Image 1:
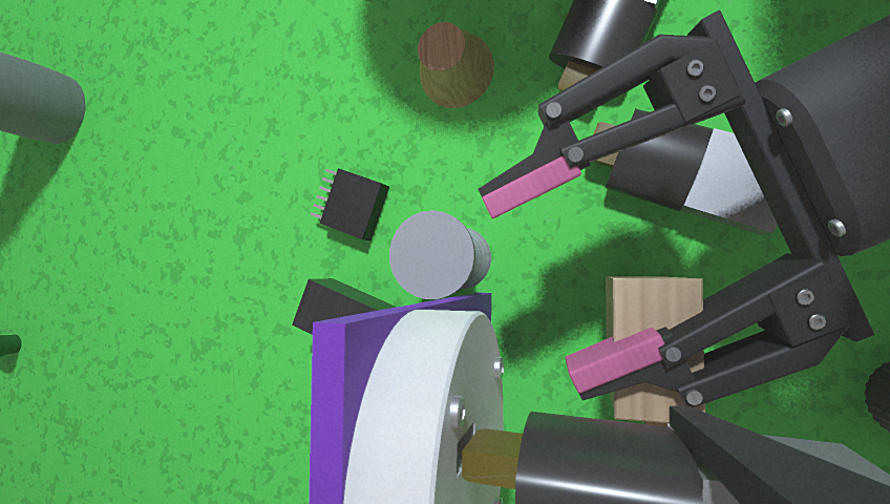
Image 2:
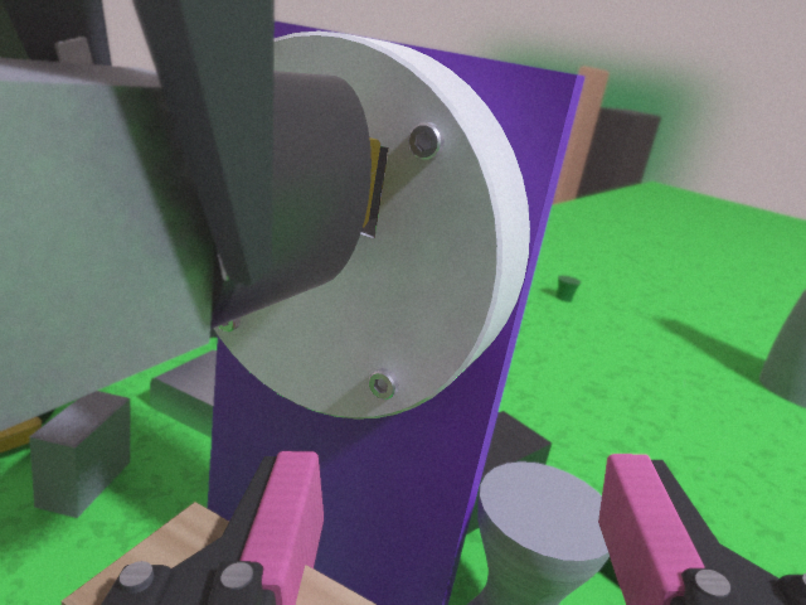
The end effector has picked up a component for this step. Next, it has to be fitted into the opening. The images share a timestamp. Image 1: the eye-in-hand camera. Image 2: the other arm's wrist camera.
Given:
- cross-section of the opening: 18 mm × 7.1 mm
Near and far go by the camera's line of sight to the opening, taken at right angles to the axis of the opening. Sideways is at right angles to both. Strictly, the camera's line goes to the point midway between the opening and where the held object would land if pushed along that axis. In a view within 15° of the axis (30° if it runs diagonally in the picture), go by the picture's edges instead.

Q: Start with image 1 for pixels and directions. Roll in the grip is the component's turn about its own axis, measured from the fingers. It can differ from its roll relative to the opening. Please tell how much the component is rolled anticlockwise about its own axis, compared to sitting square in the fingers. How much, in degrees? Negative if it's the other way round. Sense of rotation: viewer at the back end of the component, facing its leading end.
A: -3
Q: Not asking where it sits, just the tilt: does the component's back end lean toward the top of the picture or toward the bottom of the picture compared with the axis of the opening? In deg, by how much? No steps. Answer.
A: down, 1 degree
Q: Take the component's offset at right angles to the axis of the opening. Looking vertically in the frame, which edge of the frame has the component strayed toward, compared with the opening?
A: The bottom edge
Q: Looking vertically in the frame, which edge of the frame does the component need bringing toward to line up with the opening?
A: The top edge
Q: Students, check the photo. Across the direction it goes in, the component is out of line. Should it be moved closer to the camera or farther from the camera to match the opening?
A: Farther
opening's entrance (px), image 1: [466, 447]
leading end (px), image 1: [469, 452]
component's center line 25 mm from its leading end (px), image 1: [578, 467]
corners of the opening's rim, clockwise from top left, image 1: [474, 421], [474, 449], [456, 476], [457, 444]
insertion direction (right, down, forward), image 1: [-0.96, 0.00, 0.28]
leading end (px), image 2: [362, 179]
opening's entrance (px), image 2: [365, 189]
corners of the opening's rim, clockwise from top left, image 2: [356, 141], [387, 149], [373, 236], [344, 227]
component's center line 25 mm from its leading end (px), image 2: [280, 193]
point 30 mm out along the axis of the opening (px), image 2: [270, 210]
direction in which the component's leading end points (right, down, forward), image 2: [0.48, -0.25, 0.84]
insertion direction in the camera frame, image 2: [0.46, -0.26, 0.85]
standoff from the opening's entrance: 1.4 mm
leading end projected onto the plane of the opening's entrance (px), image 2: [365, 178]
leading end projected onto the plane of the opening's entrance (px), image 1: [464, 451]
